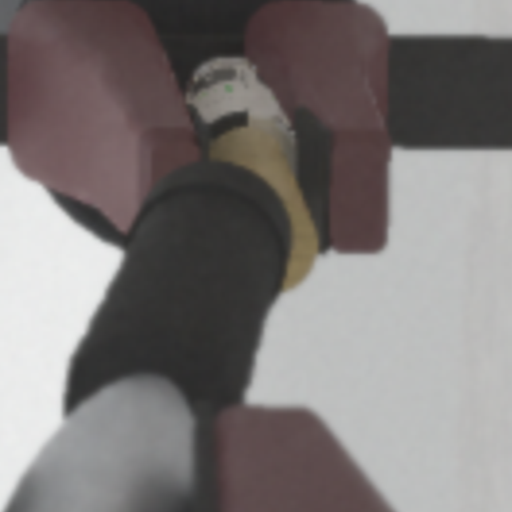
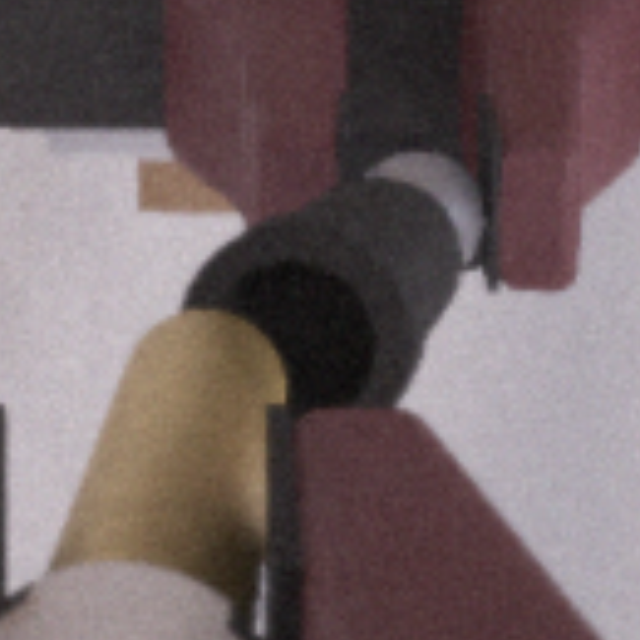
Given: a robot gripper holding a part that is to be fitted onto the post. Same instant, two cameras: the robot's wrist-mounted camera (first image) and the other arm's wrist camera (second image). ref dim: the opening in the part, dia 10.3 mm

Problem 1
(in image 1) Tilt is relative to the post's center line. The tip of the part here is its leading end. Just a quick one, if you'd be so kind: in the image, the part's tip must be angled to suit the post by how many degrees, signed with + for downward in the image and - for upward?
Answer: +5.0°
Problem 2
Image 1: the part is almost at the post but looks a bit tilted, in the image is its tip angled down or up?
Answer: its tip is angled up.
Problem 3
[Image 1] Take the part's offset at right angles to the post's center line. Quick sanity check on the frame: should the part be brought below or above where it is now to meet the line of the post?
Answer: Below
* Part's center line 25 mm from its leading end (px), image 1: [183, 317]
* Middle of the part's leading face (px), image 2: [292, 343]
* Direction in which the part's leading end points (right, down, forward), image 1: [0.14, -0.22, 0.96]
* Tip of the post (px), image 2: [203, 389]
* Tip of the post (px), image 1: [266, 246]
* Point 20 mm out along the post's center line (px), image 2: [223, 311]
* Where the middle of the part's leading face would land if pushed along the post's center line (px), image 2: [290, 361]
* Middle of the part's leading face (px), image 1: [214, 235]
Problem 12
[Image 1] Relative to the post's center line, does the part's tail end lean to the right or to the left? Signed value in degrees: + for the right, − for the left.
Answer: -7.2
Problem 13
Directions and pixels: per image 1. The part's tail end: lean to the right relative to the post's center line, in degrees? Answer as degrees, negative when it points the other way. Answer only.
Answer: -7.2
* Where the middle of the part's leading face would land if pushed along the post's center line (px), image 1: [213, 227]
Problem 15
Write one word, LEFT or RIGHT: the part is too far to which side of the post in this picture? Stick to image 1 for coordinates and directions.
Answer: LEFT
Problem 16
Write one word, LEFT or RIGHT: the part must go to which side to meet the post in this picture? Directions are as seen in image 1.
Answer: RIGHT
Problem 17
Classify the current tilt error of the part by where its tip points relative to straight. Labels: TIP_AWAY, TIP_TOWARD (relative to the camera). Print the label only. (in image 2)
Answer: TIP_TOWARD
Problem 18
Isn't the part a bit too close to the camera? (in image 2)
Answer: Yes
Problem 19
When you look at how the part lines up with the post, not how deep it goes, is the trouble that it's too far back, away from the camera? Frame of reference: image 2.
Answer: No
